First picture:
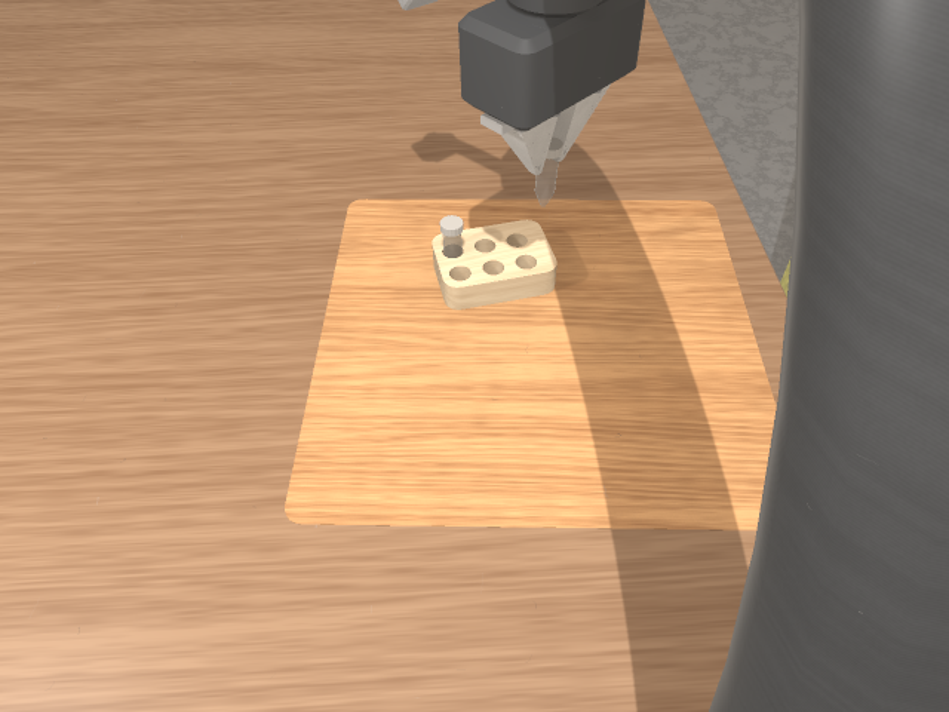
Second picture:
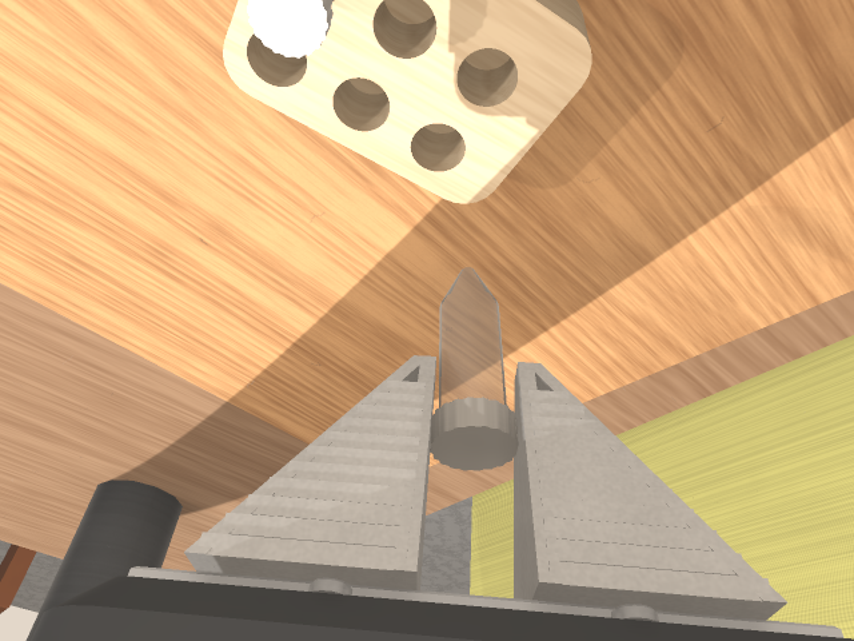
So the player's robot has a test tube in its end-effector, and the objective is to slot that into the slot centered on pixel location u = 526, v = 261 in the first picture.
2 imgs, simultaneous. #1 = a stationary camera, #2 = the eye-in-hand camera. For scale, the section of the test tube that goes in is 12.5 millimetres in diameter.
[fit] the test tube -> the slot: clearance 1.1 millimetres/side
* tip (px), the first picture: [542, 205]
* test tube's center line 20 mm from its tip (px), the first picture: [546, 178]
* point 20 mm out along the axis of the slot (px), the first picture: [527, 239]
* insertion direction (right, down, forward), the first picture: [0.01, 0.65, 0.76]
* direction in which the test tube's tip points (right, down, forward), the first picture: [-0.03, 0.68, 0.74]
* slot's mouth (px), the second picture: [438, 148]
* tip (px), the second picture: [467, 272]
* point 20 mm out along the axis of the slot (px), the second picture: [433, 193]
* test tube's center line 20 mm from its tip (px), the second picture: [470, 341]
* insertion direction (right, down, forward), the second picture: [0.08, -0.74, 0.66]
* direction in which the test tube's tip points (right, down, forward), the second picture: [0.03, -0.75, 0.66]
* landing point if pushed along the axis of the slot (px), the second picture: [472, 159]
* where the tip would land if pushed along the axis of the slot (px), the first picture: [539, 257]
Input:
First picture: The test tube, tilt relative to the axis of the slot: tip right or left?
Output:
left
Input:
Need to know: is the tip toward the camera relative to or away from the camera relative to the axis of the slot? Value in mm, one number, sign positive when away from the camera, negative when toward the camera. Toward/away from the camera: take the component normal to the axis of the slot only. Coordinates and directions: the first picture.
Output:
+5.0
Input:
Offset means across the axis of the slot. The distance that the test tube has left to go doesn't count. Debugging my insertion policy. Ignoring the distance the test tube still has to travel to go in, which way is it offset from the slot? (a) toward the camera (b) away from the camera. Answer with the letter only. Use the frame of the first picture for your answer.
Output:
b
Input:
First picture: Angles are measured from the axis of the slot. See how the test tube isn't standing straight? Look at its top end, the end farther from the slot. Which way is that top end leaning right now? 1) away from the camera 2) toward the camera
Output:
1
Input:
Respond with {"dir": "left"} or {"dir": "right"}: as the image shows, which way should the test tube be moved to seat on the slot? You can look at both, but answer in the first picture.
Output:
{"dir": "left"}
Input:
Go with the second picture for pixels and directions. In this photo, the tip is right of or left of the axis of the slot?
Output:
right
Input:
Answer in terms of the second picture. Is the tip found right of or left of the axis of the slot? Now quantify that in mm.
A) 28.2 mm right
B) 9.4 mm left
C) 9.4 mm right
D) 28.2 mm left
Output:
C
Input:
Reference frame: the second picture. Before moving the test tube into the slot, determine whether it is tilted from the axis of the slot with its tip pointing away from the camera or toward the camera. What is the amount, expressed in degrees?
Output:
0 deg
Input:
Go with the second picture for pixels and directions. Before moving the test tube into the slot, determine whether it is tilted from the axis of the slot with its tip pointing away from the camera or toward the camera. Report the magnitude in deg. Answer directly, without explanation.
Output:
0 deg
